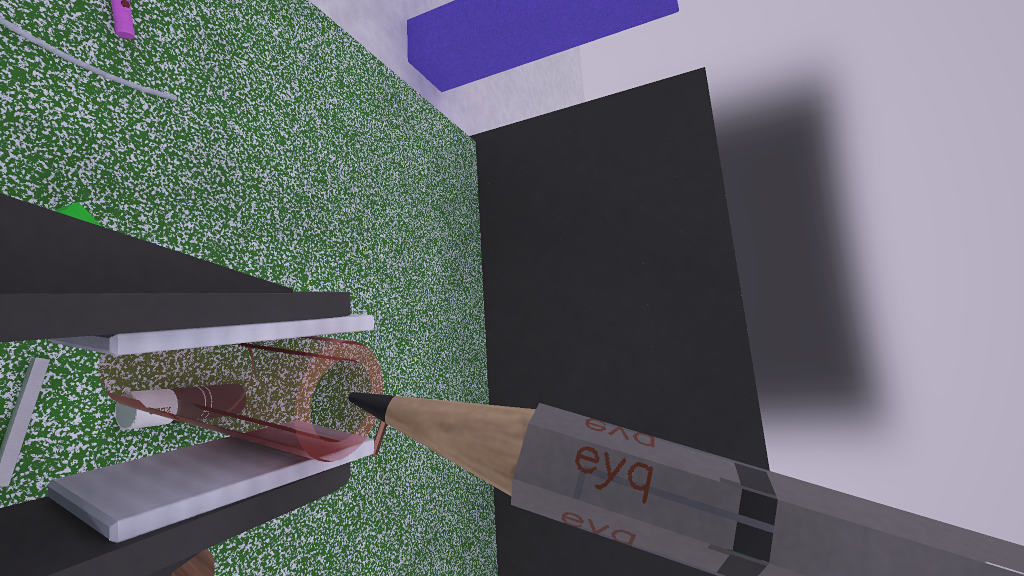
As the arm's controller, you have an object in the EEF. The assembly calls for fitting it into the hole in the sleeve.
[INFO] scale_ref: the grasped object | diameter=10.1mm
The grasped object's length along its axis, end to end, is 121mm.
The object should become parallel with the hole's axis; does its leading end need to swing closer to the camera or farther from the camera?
Farther

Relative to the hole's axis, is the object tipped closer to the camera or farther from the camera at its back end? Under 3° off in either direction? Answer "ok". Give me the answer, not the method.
Farther

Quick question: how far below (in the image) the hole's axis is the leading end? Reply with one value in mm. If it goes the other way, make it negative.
-0.6

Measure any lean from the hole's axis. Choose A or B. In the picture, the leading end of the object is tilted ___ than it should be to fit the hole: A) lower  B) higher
B

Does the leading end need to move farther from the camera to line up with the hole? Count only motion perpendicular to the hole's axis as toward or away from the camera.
Yes
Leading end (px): [350, 396]
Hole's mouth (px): [343, 400]
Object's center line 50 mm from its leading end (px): [858, 558]
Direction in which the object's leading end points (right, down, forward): [-0.95, -0.23, 0.22]
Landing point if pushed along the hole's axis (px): [295, 385]
